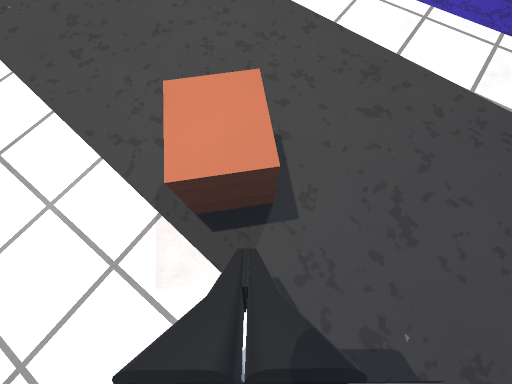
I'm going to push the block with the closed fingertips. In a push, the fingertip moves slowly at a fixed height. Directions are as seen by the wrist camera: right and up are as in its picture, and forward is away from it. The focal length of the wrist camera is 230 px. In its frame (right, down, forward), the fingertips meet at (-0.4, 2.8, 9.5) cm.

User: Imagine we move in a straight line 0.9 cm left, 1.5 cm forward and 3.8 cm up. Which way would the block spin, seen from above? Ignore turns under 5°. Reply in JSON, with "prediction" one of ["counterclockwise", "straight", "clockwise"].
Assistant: {"prediction": "straight"}

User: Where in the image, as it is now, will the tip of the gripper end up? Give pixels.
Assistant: (228, 171)

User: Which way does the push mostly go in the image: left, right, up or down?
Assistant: up
